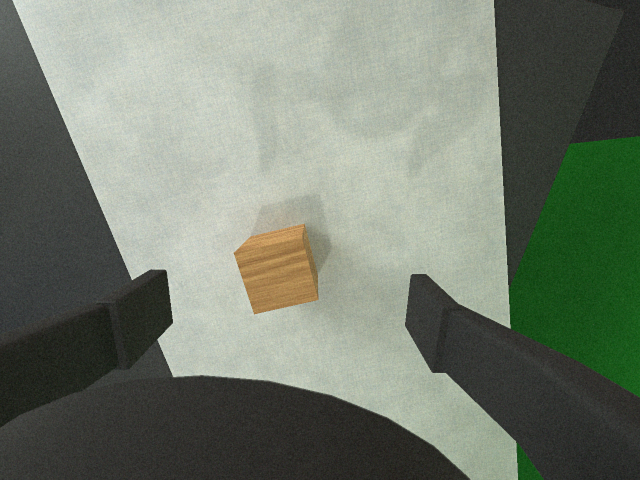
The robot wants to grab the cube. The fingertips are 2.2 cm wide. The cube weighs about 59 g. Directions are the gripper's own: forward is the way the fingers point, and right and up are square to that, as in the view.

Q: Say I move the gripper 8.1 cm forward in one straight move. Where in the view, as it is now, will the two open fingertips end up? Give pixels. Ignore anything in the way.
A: (229, 245) and (370, 248)

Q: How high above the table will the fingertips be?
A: 3.0 cm

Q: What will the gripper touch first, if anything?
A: Nothing

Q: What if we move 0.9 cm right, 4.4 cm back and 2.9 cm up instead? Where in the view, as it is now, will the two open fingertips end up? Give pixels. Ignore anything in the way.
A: (101, 269) and (514, 277)

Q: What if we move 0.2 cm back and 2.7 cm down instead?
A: (174, 356) and (402, 358)

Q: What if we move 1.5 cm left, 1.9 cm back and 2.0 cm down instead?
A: (109, 368) and (379, 371)

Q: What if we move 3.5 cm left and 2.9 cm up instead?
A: (71, 227) and (327, 232)
